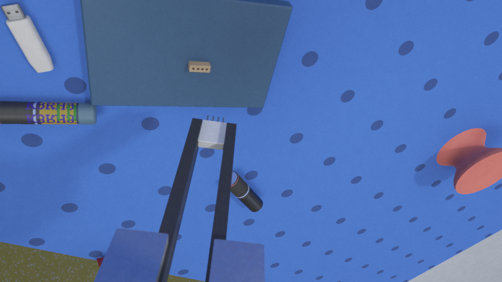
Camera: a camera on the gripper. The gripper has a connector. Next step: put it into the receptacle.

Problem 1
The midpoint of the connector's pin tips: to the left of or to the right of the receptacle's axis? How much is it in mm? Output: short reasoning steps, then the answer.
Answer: Tip at [216, 117], receptacle at [200, 69]
Gap along the axis ≈ 43.2 mm
Pushed straight in, it lands at [202, 69]
Its miss has a component of 1.9 px right
Scale that way ≈ 1.76 px/mm
Offset = 1.9 / 1.76 = 1.1 mm
Answer: 1.1 mm right
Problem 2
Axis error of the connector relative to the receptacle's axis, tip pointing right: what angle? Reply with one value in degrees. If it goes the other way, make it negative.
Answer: 14
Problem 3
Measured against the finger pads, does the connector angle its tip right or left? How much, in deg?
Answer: 0 degrees
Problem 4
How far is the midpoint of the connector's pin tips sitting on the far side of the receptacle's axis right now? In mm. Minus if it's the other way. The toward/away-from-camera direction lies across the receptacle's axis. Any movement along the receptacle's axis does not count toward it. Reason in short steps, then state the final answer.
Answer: Tip at [216, 117], receptacle at [200, 69]
Gap along the axis ≈ 43.2 mm
Pushed straight in, it lands at [202, 69]
Its miss has a component of 0.6 px to the far side
Scale that way ≈ 1.51 px/mm
Offset = 0.6 / 1.51 = 0.4 mm
Answer: 0.4
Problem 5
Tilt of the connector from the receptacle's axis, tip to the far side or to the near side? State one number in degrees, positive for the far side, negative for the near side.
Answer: 13
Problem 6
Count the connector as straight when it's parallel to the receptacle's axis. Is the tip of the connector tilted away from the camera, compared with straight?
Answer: Yes
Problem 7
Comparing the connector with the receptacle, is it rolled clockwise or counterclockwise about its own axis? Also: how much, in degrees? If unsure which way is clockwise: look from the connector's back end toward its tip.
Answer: 3 degrees counterclockwise
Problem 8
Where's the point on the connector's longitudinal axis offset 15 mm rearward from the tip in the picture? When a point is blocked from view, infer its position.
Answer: [212, 134]
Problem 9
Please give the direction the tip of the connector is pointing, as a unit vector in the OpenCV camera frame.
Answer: [0.01, -0.57, 0.82]
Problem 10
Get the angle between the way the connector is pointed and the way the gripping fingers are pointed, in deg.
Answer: 0
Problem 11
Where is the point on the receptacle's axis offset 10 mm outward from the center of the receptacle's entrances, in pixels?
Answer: [202, 79]
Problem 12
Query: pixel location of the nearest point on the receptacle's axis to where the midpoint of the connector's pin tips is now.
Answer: [213, 117]
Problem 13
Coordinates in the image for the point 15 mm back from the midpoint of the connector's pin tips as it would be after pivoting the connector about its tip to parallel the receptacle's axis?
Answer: [222, 137]
